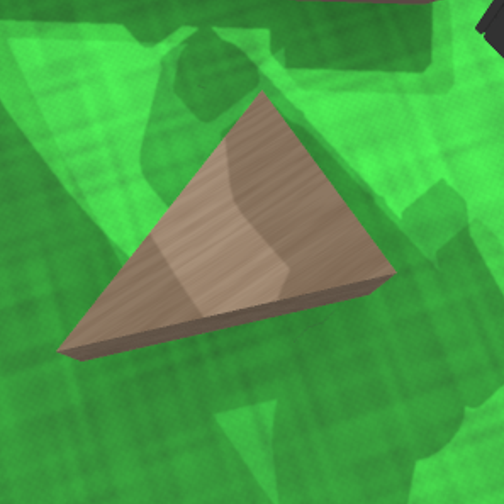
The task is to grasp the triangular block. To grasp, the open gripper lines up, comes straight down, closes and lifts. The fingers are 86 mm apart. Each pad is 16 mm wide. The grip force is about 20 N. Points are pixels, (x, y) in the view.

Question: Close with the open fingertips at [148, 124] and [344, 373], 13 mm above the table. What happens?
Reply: It's held firmly, and lifts cleanly.
